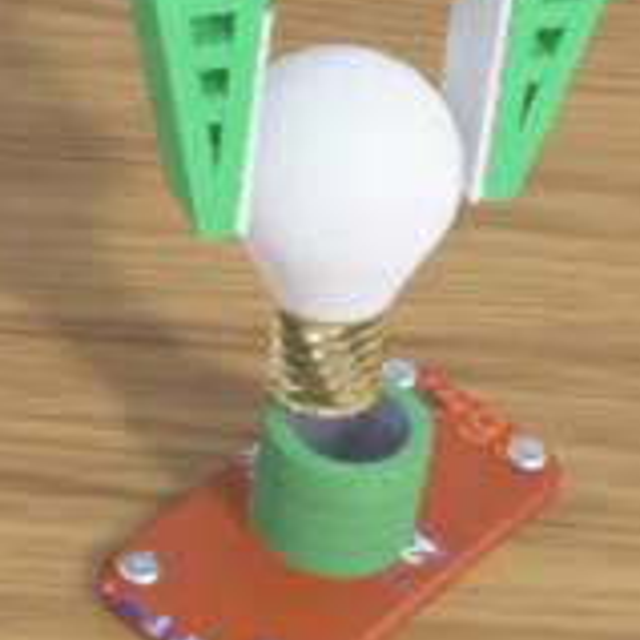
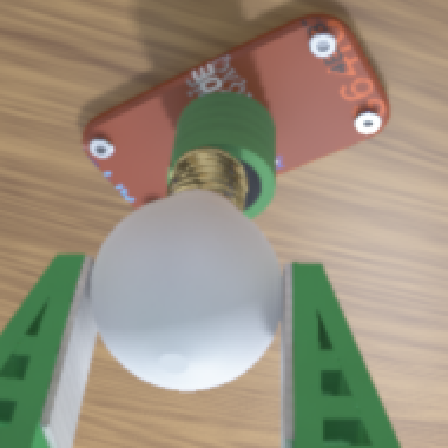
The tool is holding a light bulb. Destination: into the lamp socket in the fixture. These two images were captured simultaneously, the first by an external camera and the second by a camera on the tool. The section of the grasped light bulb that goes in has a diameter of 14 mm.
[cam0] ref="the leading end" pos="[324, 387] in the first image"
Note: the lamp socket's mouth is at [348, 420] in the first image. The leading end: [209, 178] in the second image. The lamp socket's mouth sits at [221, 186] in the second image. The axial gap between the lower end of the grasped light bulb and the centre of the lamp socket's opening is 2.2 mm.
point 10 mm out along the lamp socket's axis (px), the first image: [360, 358]
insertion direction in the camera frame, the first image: [-0.05, 0.80, 0.59]
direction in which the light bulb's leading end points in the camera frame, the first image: [0.02, 0.88, 0.48]
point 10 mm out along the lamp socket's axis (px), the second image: [217, 224]
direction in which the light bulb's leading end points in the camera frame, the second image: [0.03, -0.55, 0.84]
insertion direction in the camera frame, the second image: [0.01, -0.67, 0.74]
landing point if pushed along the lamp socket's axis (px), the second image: [210, 170]
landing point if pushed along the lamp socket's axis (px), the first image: [322, 401]
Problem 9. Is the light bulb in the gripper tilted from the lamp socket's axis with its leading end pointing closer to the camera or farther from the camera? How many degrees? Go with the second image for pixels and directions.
8 deg farther
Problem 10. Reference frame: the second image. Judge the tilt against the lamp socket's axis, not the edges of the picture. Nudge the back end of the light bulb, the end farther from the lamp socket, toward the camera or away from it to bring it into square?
Away from it
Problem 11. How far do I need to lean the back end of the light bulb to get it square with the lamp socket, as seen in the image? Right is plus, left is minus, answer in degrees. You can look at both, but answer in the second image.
3°
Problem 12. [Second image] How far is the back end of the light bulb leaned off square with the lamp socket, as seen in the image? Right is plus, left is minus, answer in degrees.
-3°
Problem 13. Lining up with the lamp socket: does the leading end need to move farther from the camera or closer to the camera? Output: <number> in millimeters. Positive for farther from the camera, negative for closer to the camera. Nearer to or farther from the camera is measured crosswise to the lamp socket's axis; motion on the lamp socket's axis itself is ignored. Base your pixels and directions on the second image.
3.6
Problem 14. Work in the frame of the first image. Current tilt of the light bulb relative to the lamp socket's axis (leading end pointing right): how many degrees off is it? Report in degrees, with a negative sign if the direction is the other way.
6
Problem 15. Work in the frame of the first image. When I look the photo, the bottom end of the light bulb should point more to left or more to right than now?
left
